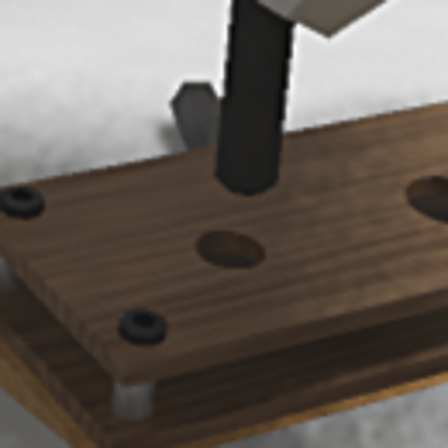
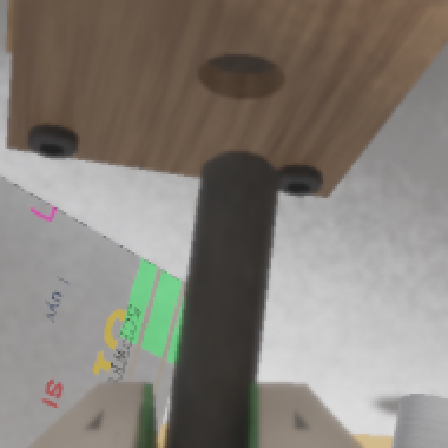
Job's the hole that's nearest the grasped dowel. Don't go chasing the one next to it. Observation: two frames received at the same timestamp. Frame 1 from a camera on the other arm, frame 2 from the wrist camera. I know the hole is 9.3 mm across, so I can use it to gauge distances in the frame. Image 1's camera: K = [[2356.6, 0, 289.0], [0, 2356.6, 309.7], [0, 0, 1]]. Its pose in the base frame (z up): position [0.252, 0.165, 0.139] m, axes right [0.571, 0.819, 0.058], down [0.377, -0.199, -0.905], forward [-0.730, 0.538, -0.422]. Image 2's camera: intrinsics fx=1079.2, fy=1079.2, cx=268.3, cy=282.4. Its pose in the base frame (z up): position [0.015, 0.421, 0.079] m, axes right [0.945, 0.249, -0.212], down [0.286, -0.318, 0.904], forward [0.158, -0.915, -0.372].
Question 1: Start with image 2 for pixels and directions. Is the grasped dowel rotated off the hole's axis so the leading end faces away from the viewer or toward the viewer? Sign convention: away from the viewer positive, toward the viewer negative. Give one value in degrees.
-1.2
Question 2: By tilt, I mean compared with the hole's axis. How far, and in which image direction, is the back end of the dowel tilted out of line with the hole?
3.1° to the left
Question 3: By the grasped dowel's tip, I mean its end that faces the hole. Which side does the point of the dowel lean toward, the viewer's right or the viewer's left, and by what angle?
The viewer's right, 3.1°
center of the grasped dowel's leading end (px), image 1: [245, 185]
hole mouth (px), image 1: [230, 249]
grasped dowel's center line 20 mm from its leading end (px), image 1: [260, 41]
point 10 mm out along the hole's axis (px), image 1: [241, 183]
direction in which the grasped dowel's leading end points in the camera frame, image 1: [-0.10, 0.85, 0.52]
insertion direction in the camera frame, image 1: [-0.15, 0.83, 0.54]
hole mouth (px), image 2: [241, 77]
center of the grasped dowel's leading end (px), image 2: [242, 162]
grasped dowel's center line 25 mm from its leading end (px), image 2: [212, 400]
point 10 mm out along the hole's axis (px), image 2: [235, 162]
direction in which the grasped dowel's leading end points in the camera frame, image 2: [0.10, -0.94, 0.32]
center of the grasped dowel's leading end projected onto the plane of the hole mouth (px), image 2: [247, 77]
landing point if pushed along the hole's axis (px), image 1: [234, 252]
